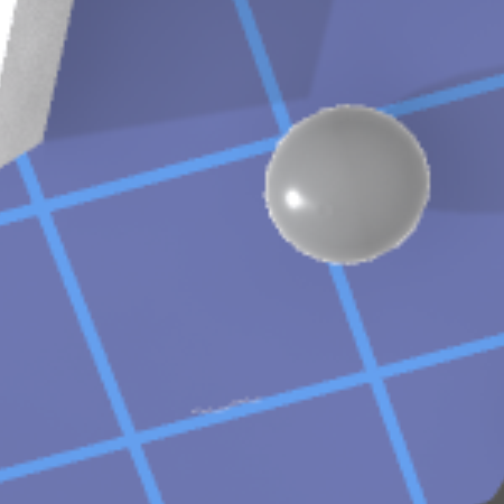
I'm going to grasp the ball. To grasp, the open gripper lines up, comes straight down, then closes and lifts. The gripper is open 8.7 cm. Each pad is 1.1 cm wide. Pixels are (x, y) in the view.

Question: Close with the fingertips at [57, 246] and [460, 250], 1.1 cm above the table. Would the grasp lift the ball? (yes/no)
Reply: no
